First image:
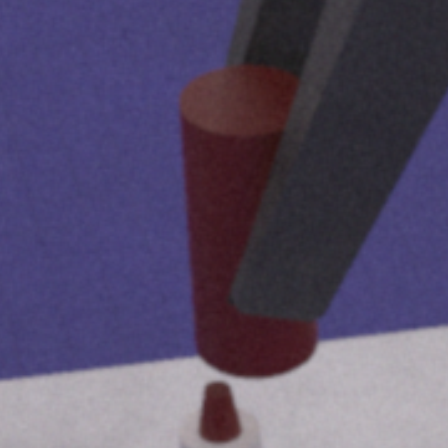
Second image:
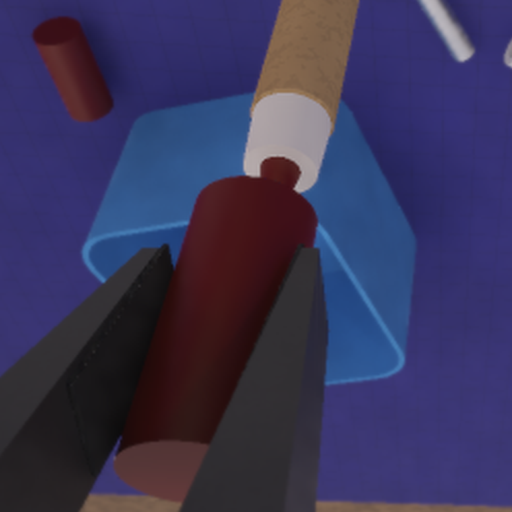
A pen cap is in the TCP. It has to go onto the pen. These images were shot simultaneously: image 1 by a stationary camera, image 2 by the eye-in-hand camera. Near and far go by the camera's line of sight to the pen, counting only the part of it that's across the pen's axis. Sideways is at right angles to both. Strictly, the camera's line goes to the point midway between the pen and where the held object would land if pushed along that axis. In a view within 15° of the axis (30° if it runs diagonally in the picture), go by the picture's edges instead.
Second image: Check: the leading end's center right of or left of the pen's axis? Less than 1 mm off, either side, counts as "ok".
Left

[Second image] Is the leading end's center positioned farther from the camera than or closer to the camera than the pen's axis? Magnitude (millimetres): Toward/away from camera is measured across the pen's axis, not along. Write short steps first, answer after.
The second image: leading end at (257, 214), pen at (271, 205)
The first image: leading end at (256, 343), pen at (217, 388)
Let g be the gap along the axis, d the offset away from the second image's camera, and s the offset to the right in the second image
s ≈ -1.9 mm
In the second image it looks 1.9 mm out along the axis: 0.78 g + 0.63 d = 1.9
In the first image it looks 6.5 mm across the axis (right is positive): -0.99 d - 0.12 s = 6.5
Solving: g = 7.6 mm, d = -6.3 mm
=> 6.3 mm closer
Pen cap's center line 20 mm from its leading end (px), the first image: (251, 236)
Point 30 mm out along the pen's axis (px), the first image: (207, 228)
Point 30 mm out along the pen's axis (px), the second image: (235, 358)
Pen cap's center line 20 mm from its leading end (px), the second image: (230, 320)
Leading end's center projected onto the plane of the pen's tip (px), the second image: (266, 179)
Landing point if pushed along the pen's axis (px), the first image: (258, 382)
